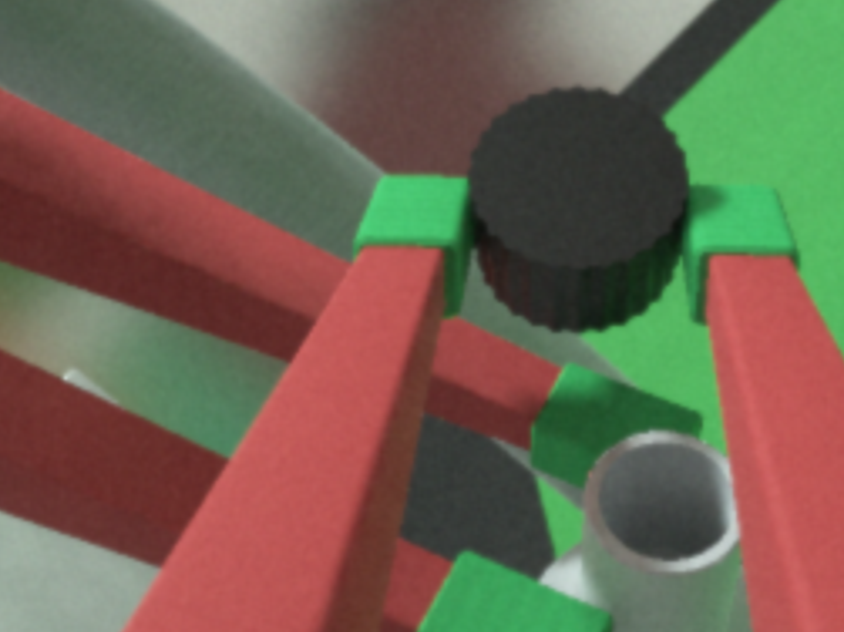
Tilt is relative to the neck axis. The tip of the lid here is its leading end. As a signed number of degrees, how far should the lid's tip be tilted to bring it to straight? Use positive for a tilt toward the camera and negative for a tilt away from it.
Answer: +11.3°
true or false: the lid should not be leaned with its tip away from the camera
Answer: true
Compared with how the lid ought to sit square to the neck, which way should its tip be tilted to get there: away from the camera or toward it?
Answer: Toward it
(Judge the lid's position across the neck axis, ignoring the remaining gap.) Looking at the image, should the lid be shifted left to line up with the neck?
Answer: No
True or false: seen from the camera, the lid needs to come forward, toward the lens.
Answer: True
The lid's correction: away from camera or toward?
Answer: Toward the camera.
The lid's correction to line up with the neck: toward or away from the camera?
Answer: Toward
